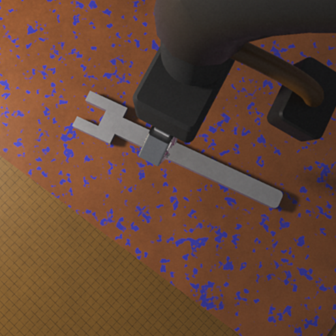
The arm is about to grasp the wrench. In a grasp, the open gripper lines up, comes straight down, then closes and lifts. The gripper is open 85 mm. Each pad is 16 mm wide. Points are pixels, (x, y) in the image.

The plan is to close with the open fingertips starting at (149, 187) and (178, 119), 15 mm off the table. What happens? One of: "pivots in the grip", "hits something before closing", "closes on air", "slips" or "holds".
closes on air
